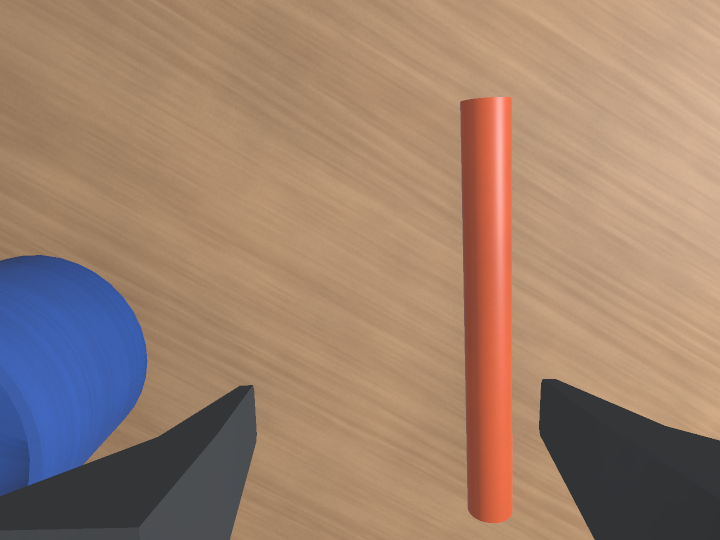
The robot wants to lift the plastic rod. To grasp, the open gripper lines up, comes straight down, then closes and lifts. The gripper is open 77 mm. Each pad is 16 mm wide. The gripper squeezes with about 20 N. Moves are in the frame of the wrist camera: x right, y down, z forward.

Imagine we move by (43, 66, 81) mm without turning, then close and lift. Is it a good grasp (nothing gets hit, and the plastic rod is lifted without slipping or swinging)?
Yes
